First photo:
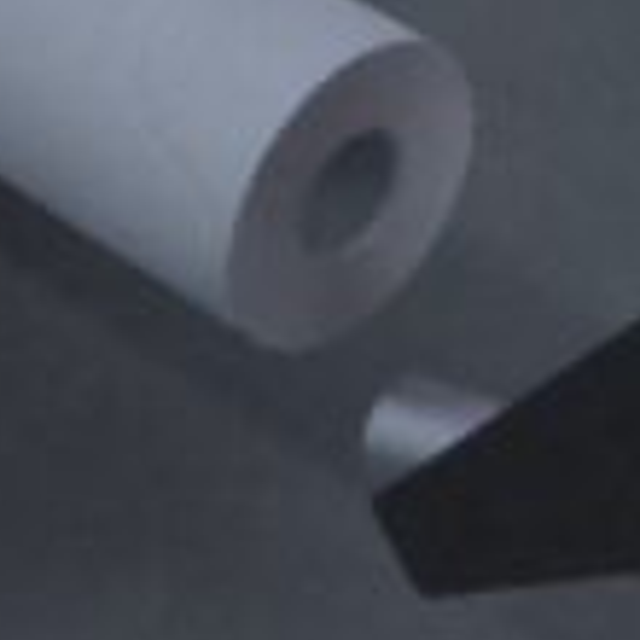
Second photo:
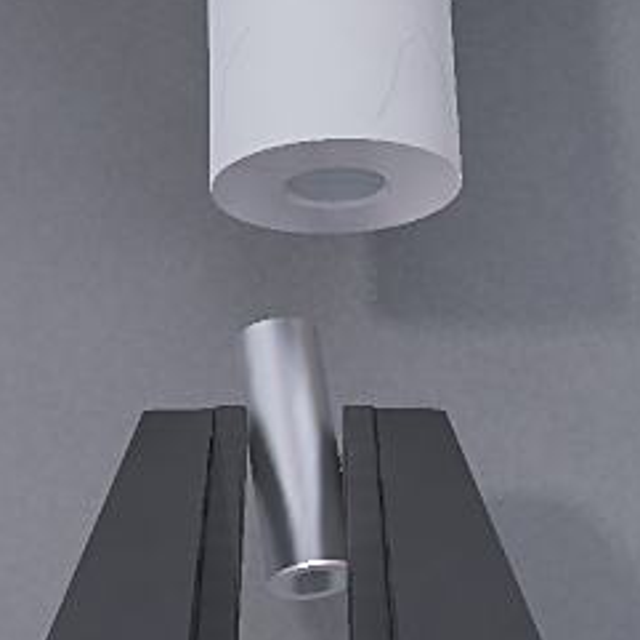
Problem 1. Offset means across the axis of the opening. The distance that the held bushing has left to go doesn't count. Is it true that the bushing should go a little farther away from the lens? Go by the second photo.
No
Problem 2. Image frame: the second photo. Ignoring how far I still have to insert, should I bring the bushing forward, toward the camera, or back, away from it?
I should bring it forward.
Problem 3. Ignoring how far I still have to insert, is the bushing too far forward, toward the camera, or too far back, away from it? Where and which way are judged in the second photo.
It's too far back.
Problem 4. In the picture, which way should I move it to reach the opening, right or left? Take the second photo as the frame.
right
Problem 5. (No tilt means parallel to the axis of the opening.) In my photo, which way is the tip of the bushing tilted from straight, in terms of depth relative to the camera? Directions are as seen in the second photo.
Away from the camera
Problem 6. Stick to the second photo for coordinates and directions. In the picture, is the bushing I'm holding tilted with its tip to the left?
Yes
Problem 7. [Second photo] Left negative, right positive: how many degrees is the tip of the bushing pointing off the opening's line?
-7°
